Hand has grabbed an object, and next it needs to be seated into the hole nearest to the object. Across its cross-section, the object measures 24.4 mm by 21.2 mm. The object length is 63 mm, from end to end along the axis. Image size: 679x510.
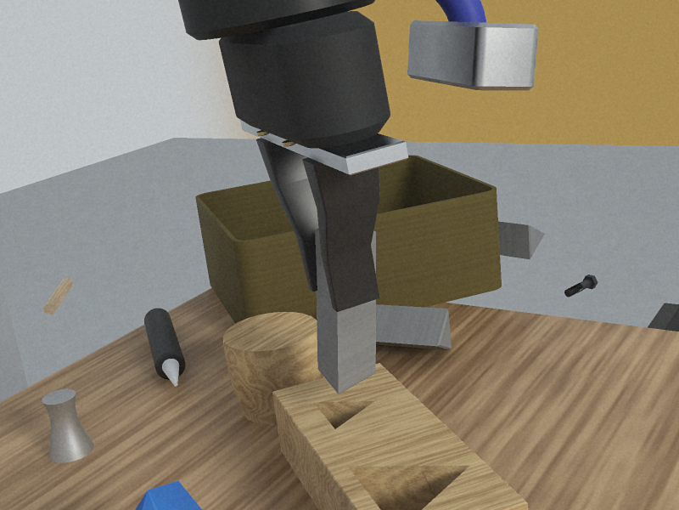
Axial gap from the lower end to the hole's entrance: 13.1 mm
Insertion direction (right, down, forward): [0.11, 0.94, 0.32]
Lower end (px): (343, 380)
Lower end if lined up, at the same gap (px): (337, 382)
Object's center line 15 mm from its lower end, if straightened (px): (339, 347)
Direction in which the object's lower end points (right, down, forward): [0.01, 0.95, 0.32]

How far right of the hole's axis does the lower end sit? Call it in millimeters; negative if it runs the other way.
2.6
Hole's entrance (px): (341, 410)

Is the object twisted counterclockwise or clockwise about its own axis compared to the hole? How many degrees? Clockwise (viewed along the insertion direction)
0 degrees
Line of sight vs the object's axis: 63 degrees

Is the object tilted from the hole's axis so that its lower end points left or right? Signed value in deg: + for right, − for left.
-6

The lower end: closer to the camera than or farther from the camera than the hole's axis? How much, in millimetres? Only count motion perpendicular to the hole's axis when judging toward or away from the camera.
1.0 mm farther
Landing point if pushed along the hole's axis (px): (347, 408)
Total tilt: 6 degrees
